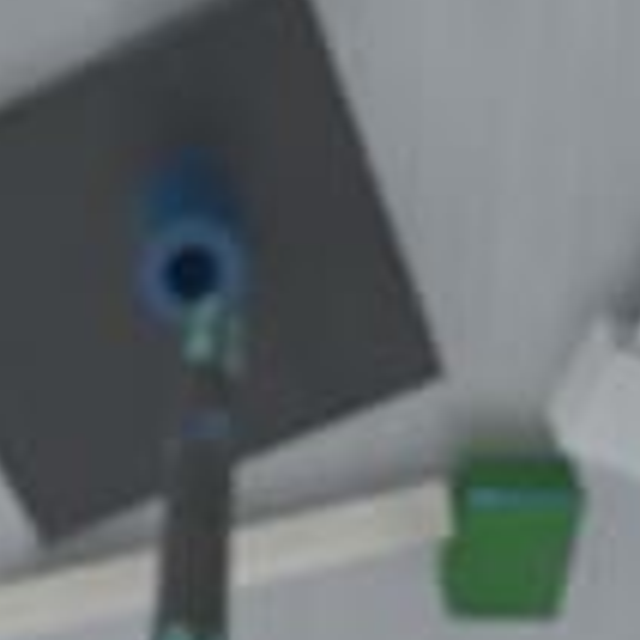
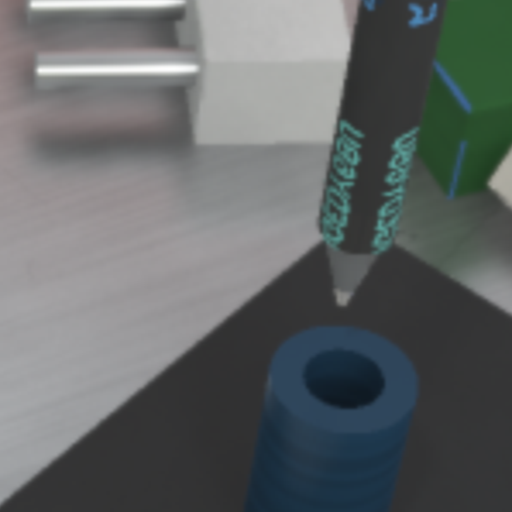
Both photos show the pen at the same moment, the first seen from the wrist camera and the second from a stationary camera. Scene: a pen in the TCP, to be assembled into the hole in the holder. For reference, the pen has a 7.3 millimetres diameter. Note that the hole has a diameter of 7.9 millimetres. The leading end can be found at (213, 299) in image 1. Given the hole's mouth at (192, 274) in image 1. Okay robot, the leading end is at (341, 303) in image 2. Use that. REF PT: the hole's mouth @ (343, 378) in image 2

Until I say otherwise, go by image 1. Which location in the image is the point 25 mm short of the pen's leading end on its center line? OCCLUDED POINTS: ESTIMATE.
(207, 381)

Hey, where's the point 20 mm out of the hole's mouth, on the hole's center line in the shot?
(195, 342)

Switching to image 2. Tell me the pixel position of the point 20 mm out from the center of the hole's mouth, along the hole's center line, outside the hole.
(375, 232)

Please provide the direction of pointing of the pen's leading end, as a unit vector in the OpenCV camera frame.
[0.03, 0.61, 0.79]

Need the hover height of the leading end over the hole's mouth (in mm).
8

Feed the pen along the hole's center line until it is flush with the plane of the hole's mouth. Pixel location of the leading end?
(329, 361)

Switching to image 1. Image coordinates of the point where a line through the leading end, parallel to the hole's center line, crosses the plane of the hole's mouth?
(211, 273)

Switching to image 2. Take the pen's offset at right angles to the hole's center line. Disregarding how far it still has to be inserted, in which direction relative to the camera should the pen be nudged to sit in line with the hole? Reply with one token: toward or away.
toward

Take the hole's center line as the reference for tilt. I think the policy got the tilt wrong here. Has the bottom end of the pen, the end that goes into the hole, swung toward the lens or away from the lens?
away

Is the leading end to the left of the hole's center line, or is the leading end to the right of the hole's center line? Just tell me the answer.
Left

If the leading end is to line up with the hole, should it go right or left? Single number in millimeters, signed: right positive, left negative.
2

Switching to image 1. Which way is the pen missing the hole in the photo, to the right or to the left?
It's missing it to the right.

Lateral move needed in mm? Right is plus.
-3 mm
